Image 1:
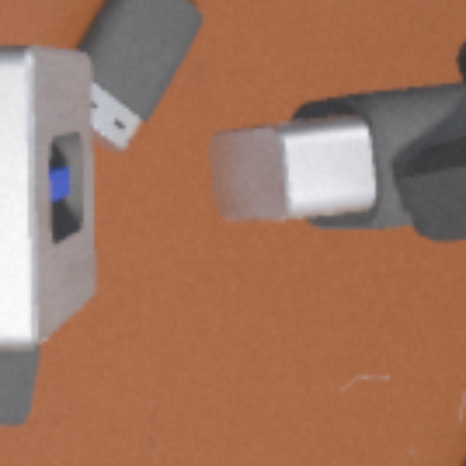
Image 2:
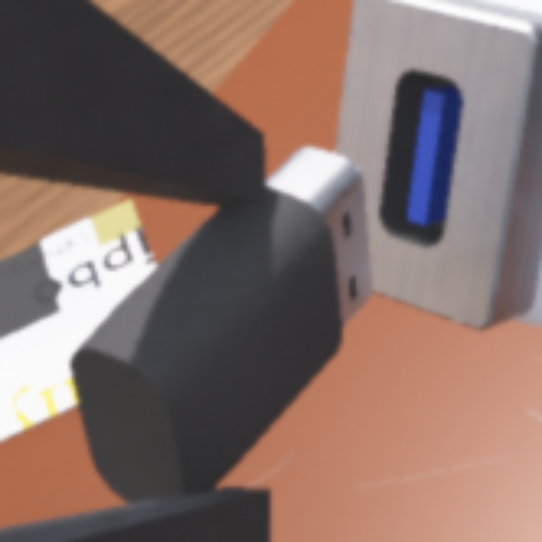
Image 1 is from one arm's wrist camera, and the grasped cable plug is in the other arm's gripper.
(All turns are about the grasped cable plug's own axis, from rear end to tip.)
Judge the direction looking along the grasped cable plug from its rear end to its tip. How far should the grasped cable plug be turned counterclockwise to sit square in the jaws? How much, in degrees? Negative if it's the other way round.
24
